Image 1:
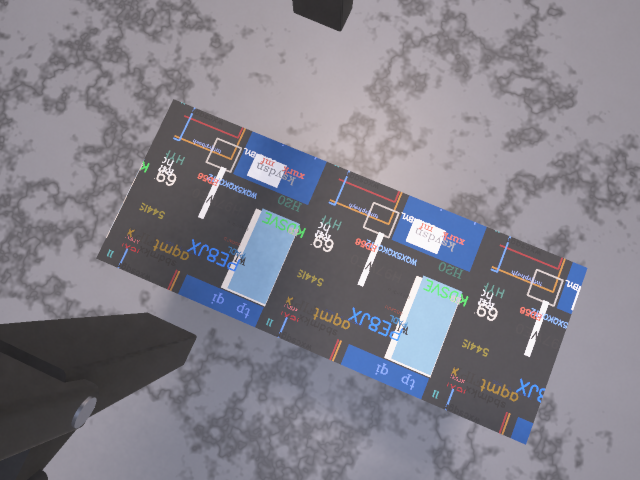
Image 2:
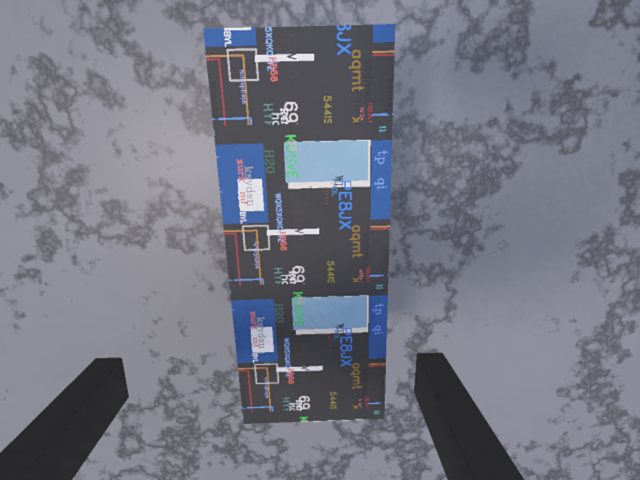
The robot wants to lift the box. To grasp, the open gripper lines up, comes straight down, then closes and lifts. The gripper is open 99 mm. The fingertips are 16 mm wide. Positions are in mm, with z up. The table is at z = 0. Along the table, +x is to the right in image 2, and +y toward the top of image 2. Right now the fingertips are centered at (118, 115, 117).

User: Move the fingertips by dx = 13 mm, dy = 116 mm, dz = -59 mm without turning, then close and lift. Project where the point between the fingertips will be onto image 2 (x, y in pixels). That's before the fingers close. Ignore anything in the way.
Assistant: (307, 38)

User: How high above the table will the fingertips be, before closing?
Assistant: 58 mm

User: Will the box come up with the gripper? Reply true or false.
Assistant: true

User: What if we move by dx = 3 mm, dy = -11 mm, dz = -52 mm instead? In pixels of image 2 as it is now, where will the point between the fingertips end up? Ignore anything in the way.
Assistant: (289, 327)
